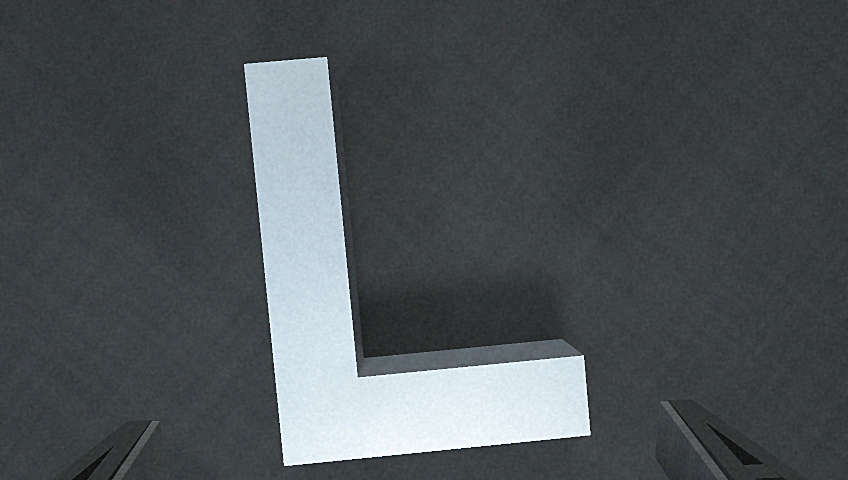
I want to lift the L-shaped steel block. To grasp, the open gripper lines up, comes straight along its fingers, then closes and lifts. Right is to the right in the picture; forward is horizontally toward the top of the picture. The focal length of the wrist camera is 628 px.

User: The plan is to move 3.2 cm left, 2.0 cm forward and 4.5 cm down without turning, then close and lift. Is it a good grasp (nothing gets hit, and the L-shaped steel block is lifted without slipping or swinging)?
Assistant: Yes

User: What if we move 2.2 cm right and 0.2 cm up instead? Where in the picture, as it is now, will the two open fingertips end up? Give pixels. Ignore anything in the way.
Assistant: (274, 451) and (769, 431)
